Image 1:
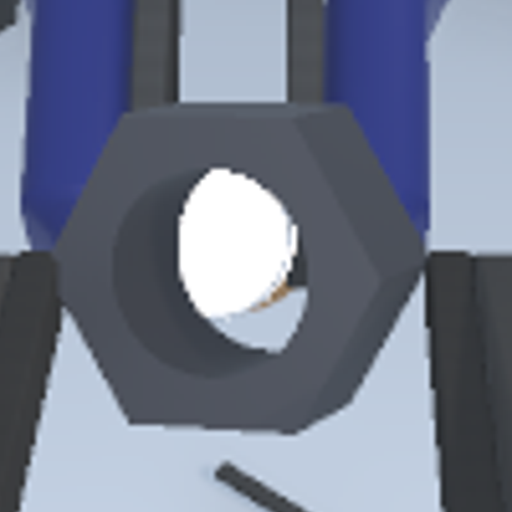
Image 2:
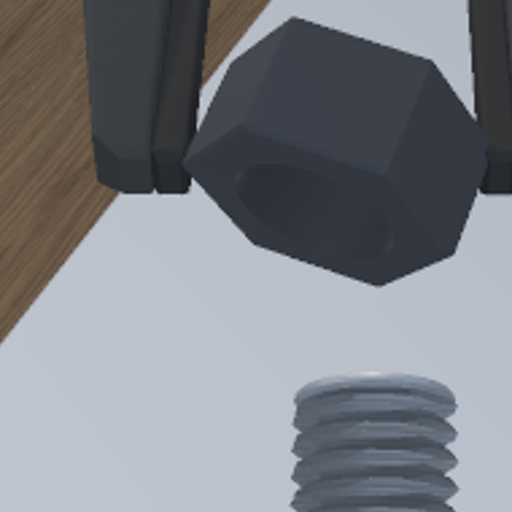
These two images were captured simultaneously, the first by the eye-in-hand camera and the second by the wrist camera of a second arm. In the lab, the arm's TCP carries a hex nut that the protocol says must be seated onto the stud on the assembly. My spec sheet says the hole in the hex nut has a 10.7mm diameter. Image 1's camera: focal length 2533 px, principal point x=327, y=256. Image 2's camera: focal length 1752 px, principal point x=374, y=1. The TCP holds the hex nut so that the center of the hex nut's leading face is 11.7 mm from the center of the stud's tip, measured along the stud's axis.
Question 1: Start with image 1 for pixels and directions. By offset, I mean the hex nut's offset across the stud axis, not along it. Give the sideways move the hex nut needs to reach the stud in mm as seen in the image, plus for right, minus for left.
-4 mm
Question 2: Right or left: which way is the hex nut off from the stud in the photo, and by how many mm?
Right, 4 mm
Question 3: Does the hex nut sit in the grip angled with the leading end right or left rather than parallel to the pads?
Right
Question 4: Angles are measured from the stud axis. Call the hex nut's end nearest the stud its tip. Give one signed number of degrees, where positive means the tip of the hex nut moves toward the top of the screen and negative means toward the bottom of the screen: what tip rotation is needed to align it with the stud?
-6
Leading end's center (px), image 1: x=269, y=251
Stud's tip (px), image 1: x=208, y=238
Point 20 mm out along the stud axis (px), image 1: x=190, y=250
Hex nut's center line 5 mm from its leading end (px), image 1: x=234, y=264
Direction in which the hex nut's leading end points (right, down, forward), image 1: [0.34, -0.13, 0.93]
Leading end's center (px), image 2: x=313, y=212
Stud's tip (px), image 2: x=374, y=394
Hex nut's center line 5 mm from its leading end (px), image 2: x=341, y=147
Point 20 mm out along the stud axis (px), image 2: x=374, y=91
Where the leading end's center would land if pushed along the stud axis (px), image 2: x=310, y=395
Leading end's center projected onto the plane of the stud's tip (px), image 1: x=274, y=244
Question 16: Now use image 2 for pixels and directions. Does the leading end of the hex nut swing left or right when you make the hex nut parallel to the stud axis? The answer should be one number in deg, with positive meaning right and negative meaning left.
+20
